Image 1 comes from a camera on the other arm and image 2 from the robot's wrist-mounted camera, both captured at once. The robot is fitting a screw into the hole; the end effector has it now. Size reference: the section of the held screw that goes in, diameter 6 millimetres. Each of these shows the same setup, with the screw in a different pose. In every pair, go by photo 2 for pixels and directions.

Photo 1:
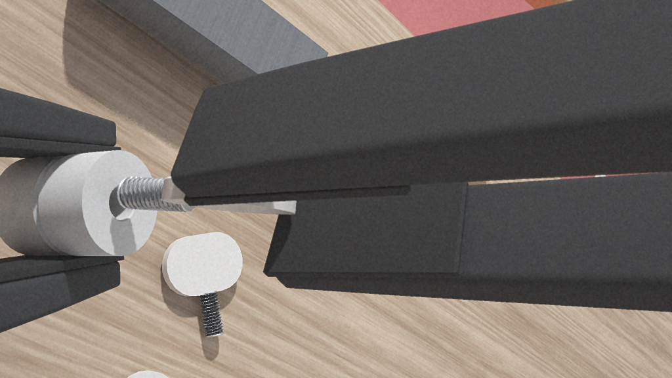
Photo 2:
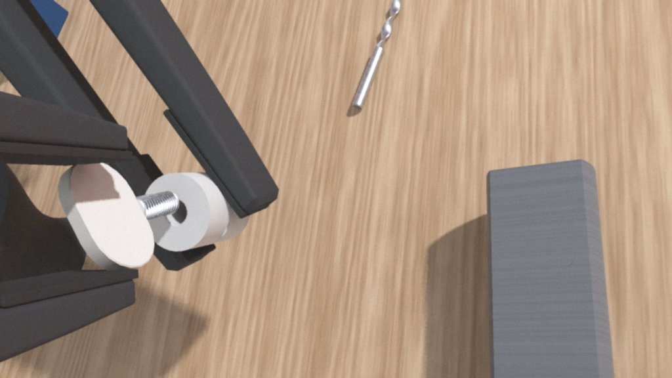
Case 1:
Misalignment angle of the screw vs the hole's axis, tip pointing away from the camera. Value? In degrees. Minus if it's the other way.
-2
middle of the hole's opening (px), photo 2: [175, 212]
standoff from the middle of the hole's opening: 3.0 mm

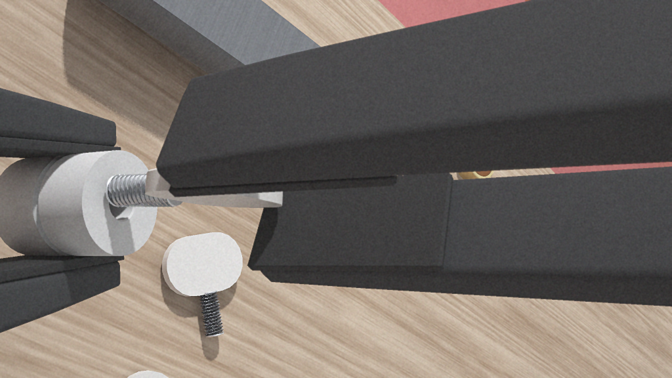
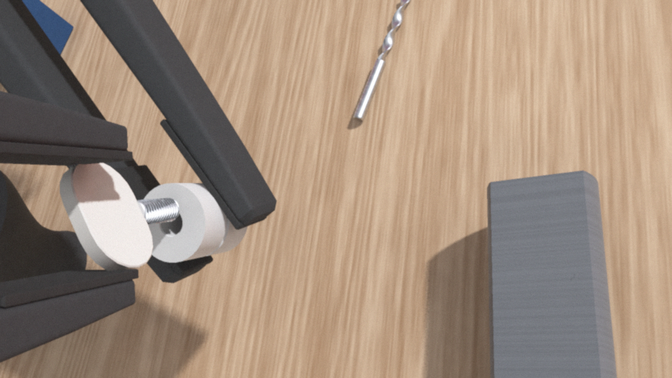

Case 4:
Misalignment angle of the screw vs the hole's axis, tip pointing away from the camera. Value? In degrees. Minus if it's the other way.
-2
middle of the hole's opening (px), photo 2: [170, 222]
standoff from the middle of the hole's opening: 0.9 mm

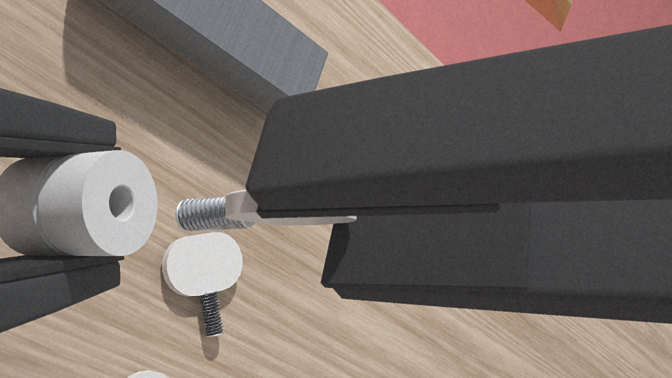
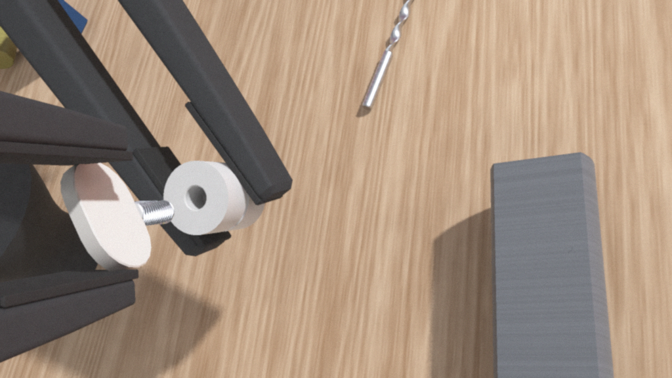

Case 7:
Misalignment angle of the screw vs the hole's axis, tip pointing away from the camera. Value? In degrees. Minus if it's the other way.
2
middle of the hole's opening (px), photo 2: [195, 197]
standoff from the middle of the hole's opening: 12.6 mm

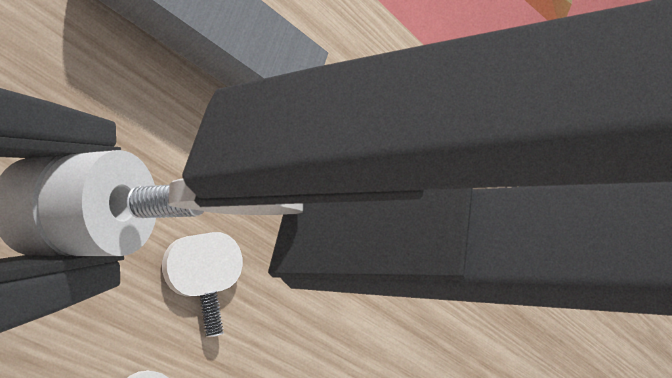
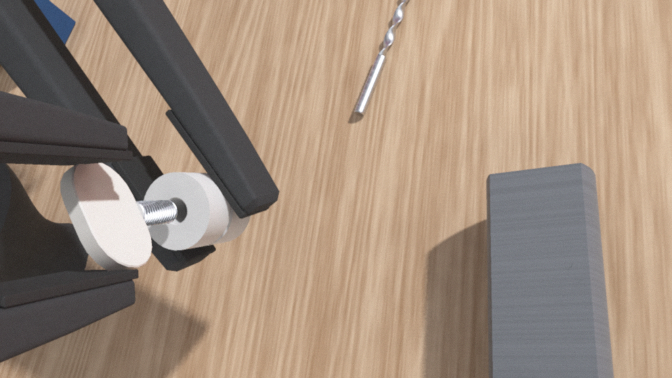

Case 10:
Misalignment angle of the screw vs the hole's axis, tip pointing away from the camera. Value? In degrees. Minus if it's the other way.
0
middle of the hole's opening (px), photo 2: [175, 211]
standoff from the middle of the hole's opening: 3.5 mm

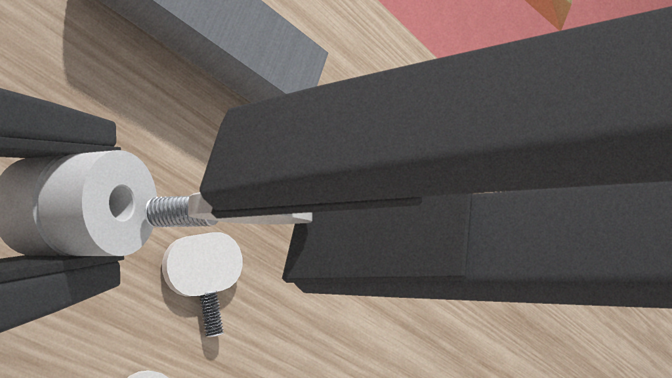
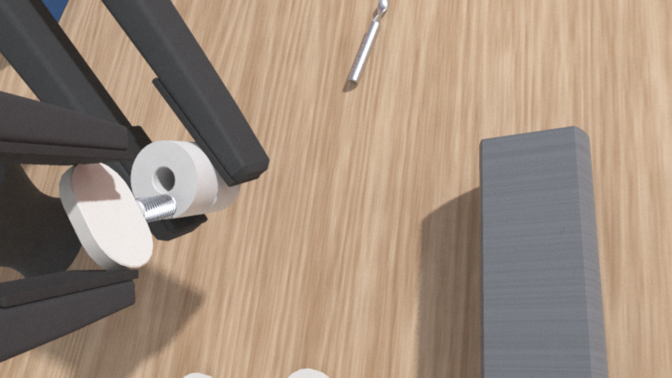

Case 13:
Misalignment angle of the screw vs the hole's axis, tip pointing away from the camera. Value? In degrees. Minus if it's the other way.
1
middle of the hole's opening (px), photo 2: [163, 179]
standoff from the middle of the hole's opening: 1.8 mm

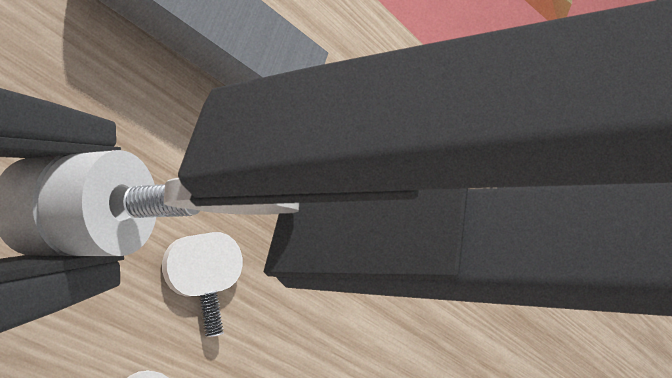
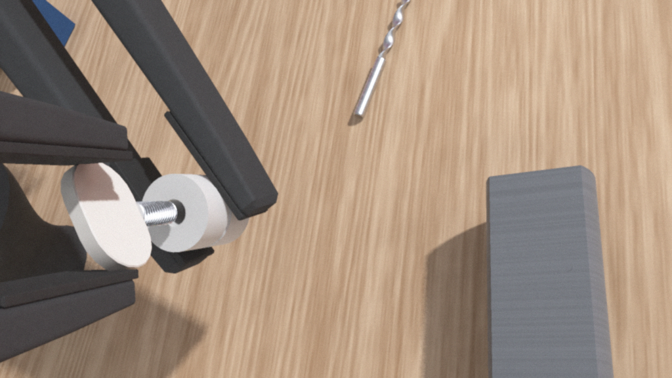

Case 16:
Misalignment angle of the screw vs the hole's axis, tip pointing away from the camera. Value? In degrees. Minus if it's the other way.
0
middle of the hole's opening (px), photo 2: [173, 212]
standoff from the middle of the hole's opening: 2.8 mm
